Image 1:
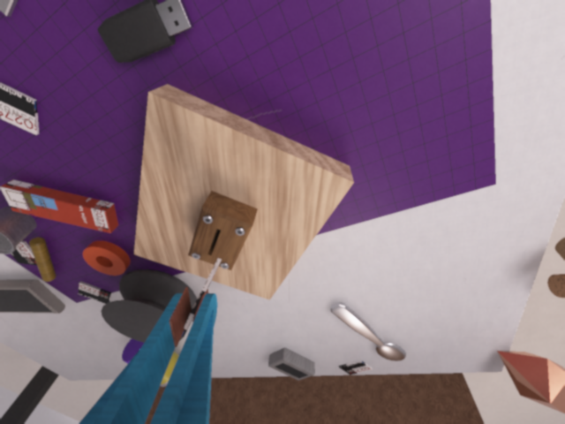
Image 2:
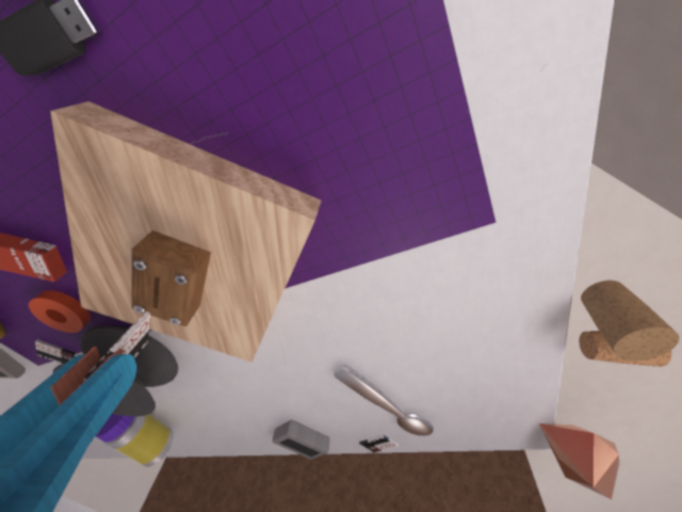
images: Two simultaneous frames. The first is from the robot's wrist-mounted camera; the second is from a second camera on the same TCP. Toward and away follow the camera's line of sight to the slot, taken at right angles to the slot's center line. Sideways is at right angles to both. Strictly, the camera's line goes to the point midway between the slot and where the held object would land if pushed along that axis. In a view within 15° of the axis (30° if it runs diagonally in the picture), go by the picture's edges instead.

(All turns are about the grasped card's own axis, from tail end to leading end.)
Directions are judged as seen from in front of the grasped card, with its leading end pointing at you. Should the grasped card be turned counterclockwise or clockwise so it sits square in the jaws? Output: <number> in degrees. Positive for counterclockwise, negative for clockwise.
-25
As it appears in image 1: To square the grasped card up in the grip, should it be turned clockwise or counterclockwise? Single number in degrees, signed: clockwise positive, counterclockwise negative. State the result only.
-25
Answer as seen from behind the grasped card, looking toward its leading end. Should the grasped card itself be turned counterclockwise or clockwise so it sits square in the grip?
Counterclockwise
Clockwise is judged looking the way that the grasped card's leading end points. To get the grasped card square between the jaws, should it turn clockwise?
No
